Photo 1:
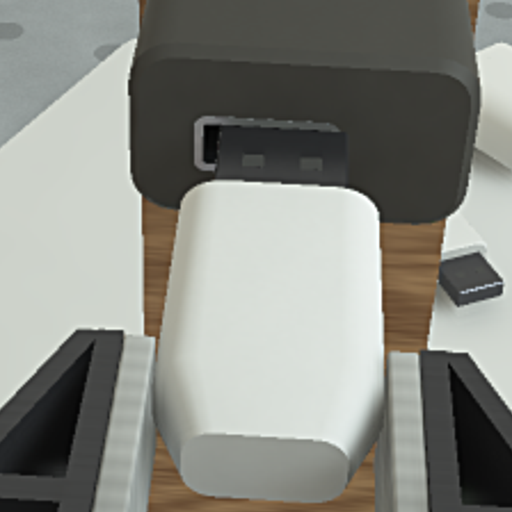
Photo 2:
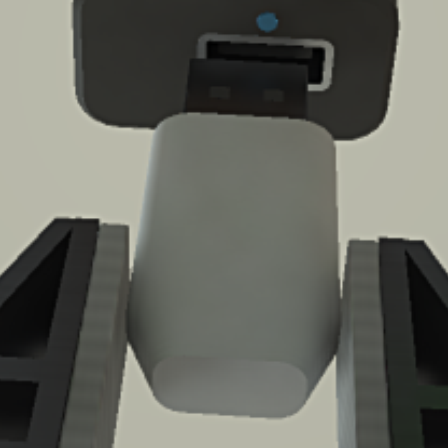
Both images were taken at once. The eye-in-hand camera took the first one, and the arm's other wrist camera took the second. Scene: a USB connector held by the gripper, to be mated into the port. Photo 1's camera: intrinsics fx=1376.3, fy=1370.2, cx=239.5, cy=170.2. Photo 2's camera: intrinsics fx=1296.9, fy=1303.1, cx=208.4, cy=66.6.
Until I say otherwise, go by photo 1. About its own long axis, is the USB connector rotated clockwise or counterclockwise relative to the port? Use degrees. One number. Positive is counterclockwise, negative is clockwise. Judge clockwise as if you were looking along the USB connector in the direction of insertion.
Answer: 0

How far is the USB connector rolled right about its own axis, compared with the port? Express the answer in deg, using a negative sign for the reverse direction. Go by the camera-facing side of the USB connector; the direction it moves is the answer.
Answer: 0

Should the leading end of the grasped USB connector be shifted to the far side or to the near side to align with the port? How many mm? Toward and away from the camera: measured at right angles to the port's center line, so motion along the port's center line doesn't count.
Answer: far side, 1.1 mm

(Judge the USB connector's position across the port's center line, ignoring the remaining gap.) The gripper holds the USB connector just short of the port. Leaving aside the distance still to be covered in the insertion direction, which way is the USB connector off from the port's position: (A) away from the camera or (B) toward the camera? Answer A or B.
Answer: B

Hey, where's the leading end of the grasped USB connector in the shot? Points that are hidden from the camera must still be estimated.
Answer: (283, 146)

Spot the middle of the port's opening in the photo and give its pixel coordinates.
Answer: (266, 147)

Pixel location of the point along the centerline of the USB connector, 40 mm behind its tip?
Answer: (264, 466)

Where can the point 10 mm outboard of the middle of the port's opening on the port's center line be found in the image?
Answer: (261, 210)

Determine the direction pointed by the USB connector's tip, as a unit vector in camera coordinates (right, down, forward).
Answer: [0.06, -0.59, 0.81]

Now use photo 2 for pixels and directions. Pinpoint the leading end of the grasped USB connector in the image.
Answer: (247, 77)

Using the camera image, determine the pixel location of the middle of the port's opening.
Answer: (264, 62)

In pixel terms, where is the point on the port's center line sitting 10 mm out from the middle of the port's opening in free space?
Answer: (262, 123)

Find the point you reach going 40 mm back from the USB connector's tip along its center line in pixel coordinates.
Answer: (229, 385)

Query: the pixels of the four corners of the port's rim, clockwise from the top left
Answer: (205, 39), (326, 47), (322, 84), (204, 77)

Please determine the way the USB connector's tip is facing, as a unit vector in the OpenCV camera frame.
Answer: [0.06, -0.59, 0.81]

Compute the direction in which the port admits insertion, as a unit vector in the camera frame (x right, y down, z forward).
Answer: [0.06, -0.59, 0.81]

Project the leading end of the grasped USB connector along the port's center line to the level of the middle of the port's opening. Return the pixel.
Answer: (248, 70)

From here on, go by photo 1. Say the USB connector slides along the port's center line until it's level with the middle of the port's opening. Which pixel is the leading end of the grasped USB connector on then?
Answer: (283, 138)
